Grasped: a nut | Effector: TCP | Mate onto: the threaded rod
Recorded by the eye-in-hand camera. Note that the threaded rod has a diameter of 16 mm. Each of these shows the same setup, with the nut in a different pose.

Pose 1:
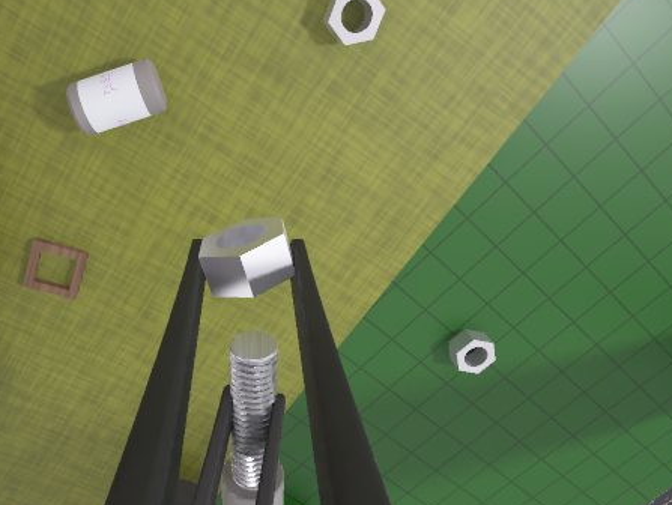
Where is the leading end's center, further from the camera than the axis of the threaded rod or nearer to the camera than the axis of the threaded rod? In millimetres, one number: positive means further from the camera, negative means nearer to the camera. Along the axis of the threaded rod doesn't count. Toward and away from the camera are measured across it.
6.3
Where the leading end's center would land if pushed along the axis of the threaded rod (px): x=253, y=332

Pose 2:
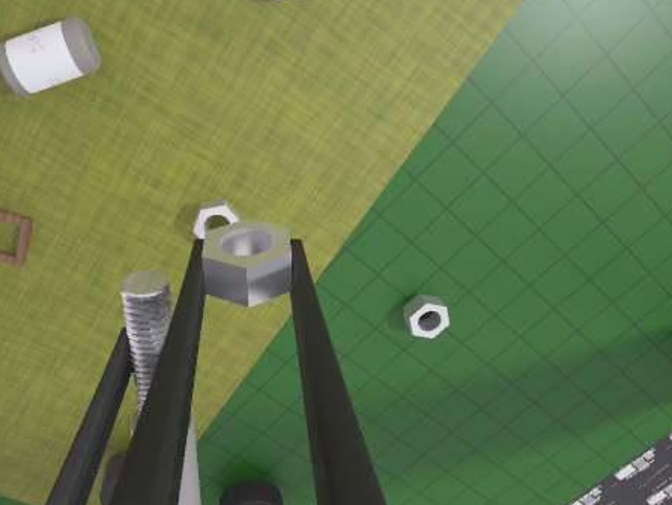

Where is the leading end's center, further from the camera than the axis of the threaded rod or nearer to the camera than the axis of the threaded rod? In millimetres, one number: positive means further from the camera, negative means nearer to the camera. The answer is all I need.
-4.7
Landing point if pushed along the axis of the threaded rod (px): x=248, y=282

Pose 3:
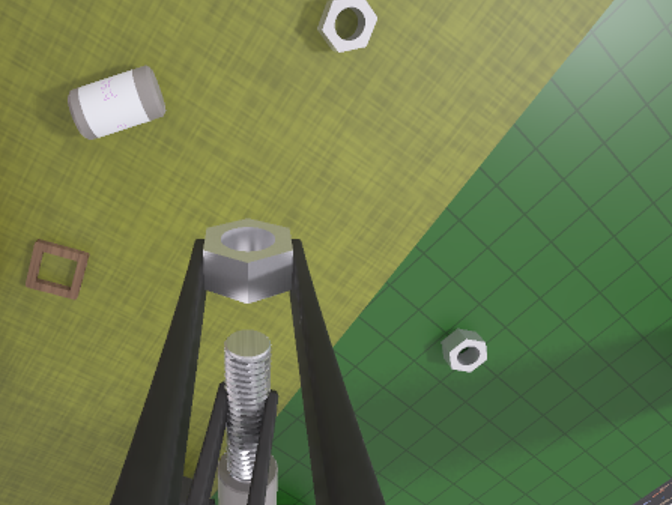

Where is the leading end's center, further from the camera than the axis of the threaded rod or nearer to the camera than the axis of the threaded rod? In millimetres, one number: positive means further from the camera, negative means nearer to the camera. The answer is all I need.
0.0
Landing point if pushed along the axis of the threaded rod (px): x=247, y=342

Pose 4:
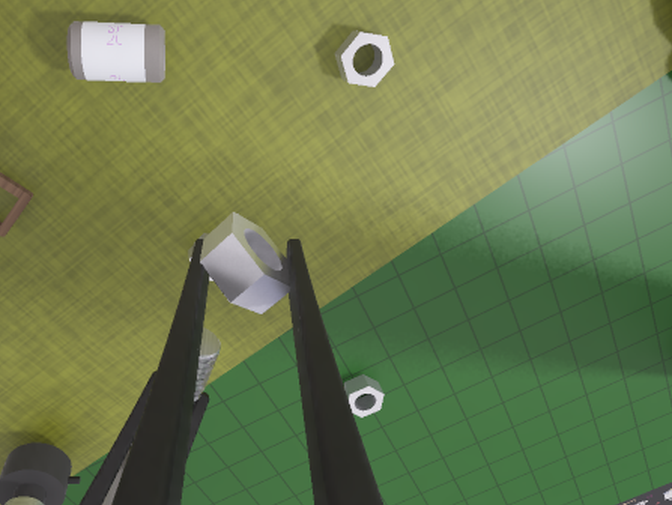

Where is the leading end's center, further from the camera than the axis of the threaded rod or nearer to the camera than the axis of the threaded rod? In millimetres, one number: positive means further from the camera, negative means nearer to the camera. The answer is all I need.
5.9
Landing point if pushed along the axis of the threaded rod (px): x=209, y=332

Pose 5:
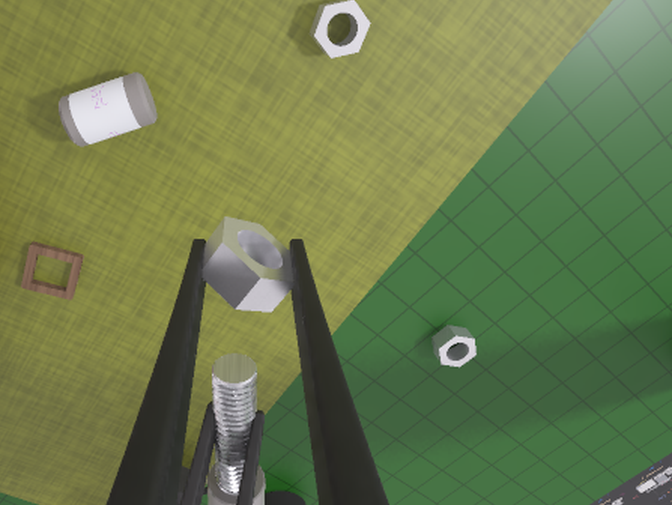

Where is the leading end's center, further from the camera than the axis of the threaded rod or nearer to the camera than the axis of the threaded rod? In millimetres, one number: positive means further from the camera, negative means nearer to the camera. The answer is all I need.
1.9
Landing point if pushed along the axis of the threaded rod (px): x=237, y=363

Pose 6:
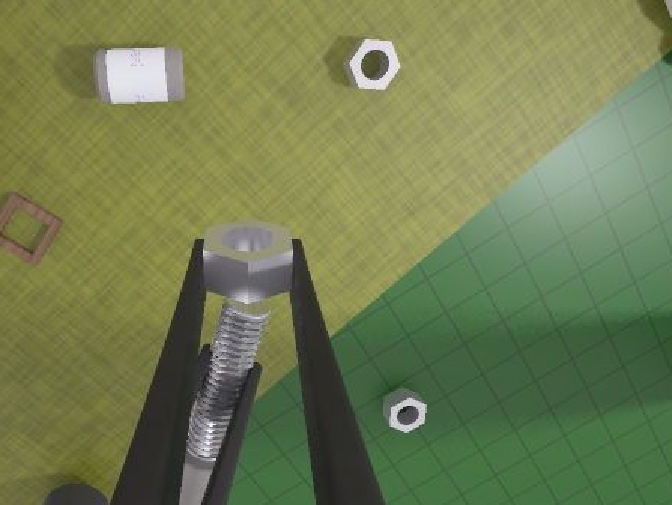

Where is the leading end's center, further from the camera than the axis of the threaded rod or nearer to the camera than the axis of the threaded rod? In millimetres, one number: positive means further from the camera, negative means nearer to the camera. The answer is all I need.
-3.0
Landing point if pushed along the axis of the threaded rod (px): x=239, y=305

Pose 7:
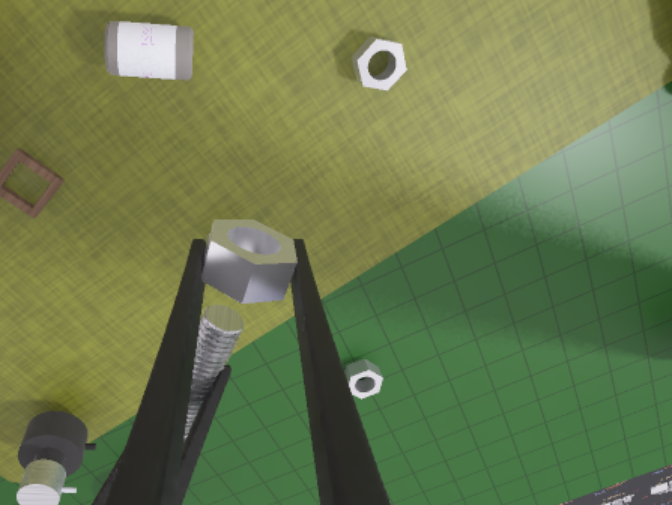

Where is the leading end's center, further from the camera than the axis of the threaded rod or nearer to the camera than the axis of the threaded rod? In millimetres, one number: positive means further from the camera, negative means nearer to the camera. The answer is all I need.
-16.6
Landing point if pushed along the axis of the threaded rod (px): x=211, y=343

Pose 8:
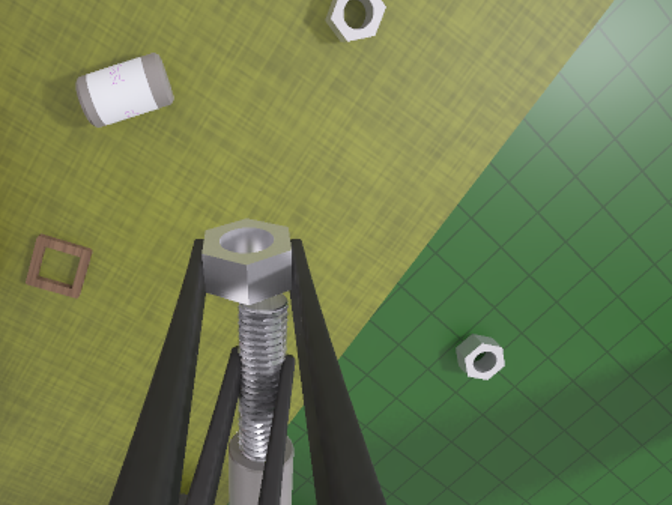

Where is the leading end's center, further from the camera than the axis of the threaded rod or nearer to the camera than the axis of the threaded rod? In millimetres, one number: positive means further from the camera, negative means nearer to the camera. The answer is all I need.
1.7
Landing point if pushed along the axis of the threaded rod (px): x=248, y=296
